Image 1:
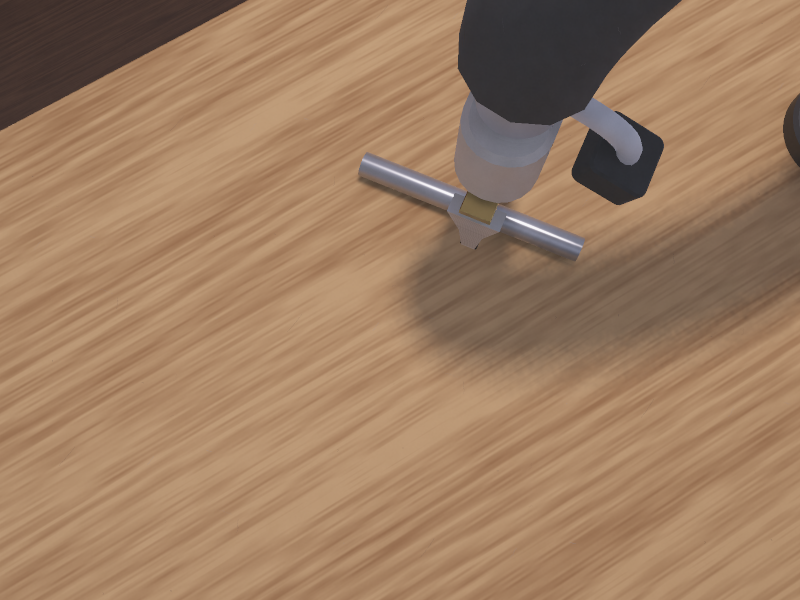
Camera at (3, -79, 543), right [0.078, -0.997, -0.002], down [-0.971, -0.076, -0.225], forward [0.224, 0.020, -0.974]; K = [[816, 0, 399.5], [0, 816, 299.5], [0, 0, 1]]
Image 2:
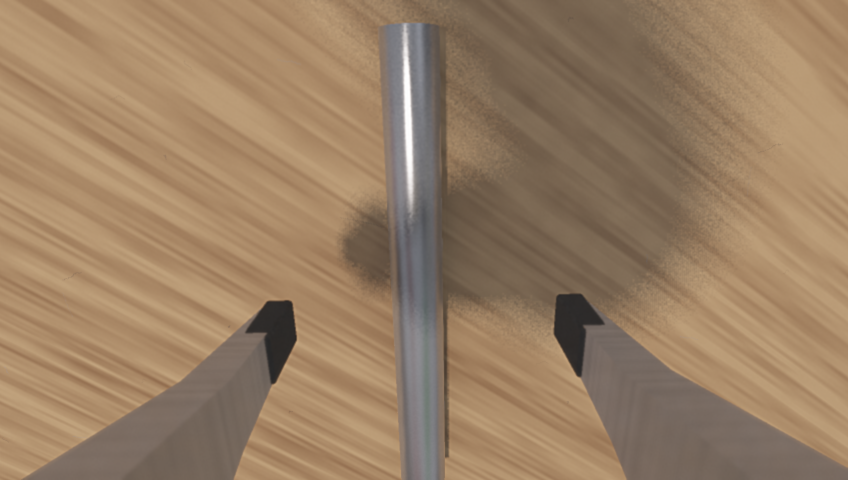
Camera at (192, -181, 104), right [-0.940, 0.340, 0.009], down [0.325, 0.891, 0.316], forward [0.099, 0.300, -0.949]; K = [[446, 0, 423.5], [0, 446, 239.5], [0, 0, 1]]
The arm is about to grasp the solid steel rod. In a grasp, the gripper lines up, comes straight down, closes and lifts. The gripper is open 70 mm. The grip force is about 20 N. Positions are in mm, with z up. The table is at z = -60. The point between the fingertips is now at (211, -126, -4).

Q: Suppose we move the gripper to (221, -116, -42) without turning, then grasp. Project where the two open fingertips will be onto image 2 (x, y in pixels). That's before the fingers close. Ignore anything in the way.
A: (309, 302) and (503, 297)

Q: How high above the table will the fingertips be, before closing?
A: 18 mm

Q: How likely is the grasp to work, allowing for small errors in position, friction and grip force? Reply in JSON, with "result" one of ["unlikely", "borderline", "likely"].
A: {"result": "unlikely"}

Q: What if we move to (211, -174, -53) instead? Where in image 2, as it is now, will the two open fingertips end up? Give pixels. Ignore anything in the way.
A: (272, 133) and (478, 128)

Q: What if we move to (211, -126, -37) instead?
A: (321, 273) and (526, 268)

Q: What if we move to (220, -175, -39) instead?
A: (230, 143) and (453, 138)

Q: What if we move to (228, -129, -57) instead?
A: (286, 259) and (468, 255)
